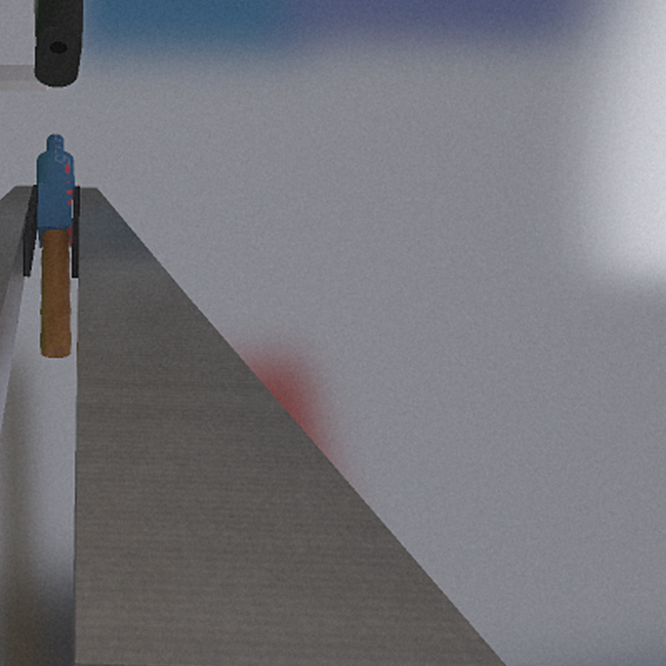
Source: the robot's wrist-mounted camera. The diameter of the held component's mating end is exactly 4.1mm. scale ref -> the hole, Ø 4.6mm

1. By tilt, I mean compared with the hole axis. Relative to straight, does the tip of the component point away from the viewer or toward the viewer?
away
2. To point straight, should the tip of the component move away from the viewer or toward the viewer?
toward
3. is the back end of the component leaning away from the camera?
no
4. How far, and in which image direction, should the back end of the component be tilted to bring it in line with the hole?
2° to the left
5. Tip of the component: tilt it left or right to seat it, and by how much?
Right by 2°
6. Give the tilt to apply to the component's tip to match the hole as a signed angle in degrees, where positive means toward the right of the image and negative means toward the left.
+2°
